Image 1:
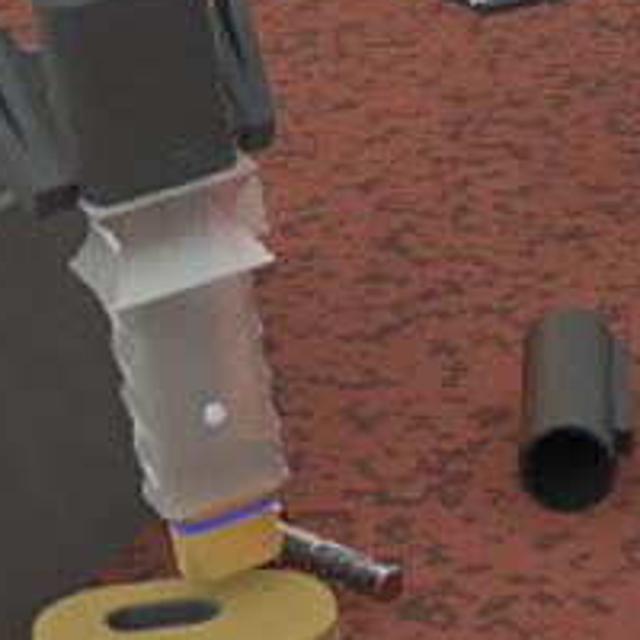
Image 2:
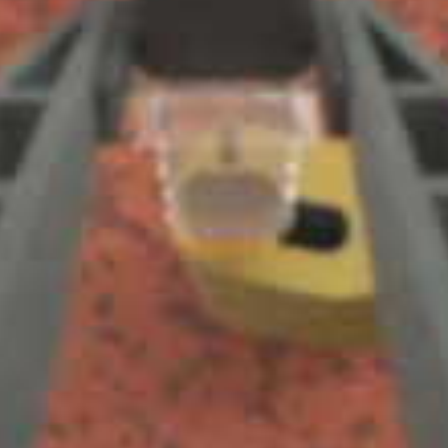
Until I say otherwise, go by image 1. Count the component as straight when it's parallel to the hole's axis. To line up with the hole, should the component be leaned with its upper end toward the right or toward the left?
Its upper end should be leaned toward the right.
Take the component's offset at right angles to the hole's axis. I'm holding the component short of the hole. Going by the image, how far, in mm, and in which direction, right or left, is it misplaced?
8.4 mm, right
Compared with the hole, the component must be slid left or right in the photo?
Left
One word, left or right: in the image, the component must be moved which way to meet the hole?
left
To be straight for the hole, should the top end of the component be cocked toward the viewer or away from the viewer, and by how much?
Away from the viewer, 6°
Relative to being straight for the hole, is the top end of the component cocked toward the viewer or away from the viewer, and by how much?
Toward the viewer, 6°
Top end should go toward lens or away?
away
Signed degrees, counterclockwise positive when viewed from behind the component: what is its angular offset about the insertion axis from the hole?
+15
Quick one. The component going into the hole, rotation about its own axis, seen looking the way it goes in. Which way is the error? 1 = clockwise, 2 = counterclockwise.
2
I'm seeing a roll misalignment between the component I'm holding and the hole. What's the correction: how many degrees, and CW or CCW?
15° CW
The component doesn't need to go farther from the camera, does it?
No, it doesn't.
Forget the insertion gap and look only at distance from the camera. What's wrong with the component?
Too far from the camera.
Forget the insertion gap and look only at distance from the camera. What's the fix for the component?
Move it toward the camera.
